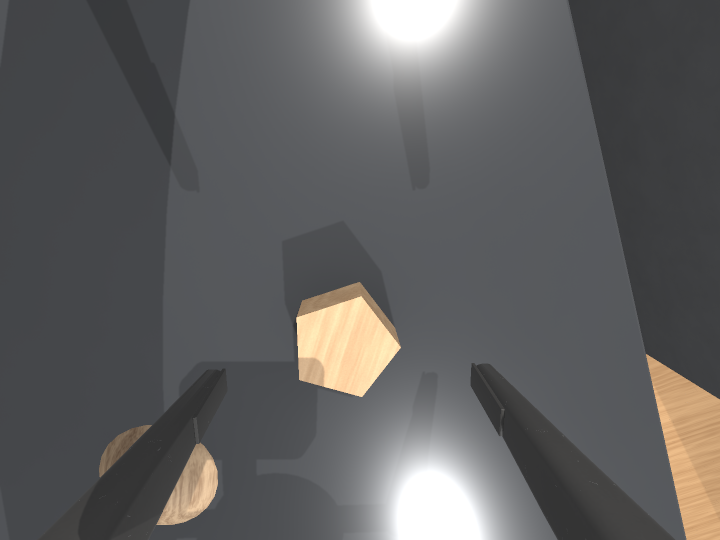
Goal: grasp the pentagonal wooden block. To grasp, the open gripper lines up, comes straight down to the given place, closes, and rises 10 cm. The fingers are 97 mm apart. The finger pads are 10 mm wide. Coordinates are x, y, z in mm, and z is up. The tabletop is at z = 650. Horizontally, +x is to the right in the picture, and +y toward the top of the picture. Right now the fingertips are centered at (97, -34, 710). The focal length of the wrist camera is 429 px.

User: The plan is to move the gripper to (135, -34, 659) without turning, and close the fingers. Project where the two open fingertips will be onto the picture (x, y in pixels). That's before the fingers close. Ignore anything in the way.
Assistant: (328, 331) and (515, 327)

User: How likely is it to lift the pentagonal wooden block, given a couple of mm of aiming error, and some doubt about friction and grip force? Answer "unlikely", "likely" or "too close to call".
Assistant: unlikely

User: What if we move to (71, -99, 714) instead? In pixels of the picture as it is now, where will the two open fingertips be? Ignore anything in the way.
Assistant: (170, 528) and (402, 520)

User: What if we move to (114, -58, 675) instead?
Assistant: (284, 390) and (481, 386)
